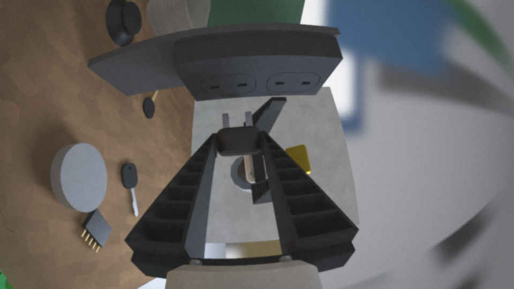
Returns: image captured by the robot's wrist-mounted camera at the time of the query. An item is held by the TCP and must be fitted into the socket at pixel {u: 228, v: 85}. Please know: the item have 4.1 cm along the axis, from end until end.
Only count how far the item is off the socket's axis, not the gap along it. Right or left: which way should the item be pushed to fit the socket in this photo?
It should be pushed to the left.
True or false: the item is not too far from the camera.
False
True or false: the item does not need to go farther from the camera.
True
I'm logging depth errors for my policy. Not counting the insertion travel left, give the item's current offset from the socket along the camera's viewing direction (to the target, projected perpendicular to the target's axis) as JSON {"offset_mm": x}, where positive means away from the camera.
{"offset_mm": 38}
